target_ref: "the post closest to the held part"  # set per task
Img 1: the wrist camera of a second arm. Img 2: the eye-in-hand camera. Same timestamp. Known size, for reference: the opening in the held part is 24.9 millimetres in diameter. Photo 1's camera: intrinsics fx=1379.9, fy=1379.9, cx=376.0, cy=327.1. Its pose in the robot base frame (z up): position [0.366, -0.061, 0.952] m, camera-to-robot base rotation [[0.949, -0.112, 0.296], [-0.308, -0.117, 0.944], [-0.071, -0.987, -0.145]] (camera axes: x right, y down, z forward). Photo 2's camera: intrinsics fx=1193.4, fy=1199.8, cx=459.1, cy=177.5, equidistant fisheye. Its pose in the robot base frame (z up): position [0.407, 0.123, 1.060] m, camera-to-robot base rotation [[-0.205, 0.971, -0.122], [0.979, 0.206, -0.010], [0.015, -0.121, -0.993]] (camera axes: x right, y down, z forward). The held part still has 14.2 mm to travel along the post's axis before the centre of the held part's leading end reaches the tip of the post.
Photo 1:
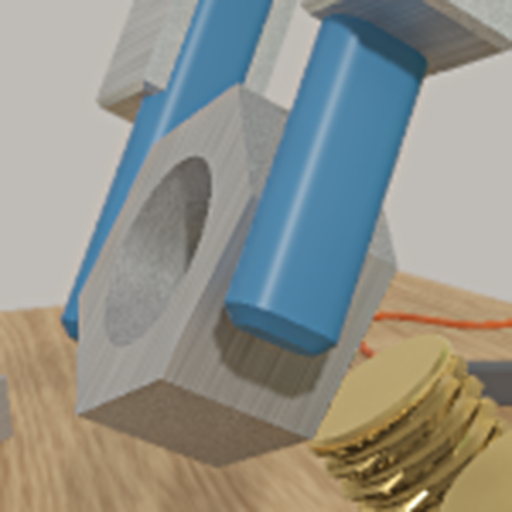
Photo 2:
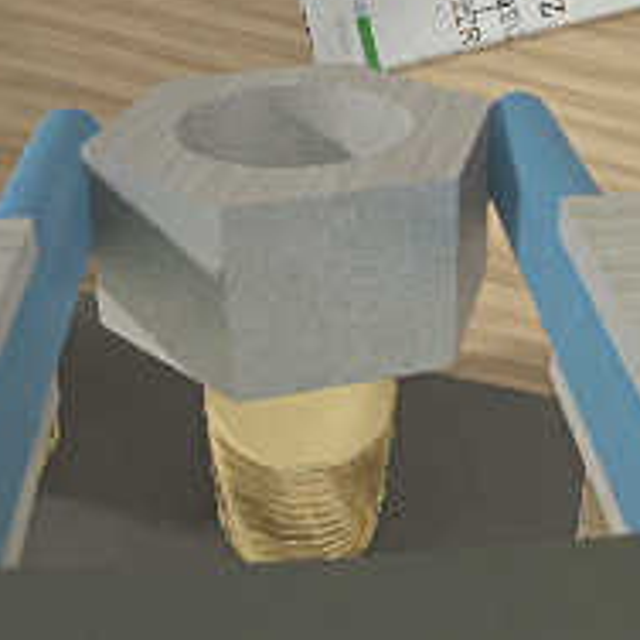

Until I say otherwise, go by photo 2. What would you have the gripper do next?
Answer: Tilt the held part's tail end 3° right and 30° towards the camera, pivoting on its leading end. Move the held part 2.9 mm towards the camera. Then push it straight on.
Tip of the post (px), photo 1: (373, 385)
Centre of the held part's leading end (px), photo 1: (295, 313)
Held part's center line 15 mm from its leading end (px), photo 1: (194, 267)
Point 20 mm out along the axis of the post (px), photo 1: (285, 264)
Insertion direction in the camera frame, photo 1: [0.56, 0.78, 0.28]
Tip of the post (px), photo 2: (300, 381)
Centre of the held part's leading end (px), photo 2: (300, 297)
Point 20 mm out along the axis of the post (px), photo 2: (302, 291)
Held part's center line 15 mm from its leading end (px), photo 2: (295, 171)
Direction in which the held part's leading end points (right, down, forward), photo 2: [-0.02, 0.92, 0.38]
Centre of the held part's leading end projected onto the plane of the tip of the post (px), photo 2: (299, 360)
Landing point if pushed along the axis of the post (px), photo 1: (358, 399)
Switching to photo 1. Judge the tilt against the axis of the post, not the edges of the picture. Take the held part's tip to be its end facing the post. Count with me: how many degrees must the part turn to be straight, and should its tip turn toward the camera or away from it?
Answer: 15 degrees, toward the camera.
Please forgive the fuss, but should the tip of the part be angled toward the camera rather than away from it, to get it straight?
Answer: Yes
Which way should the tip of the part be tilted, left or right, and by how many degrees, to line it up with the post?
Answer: Left, 26 degrees
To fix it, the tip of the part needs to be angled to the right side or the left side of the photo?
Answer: It needs to be angled to the left side.
